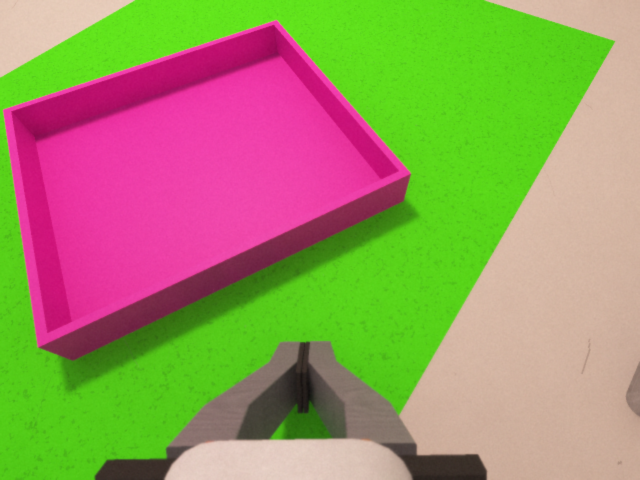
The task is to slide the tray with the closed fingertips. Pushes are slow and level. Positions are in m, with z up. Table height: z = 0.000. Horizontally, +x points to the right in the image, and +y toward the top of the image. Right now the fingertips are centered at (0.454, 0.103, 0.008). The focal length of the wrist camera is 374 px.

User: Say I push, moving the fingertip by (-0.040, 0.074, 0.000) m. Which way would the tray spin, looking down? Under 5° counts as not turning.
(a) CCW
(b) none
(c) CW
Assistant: b
